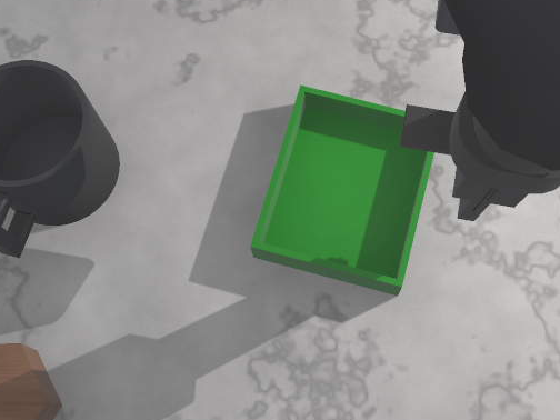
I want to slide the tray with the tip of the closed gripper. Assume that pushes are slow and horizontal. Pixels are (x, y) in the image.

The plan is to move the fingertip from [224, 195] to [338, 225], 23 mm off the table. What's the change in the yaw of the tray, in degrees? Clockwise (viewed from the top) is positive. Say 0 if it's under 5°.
-24
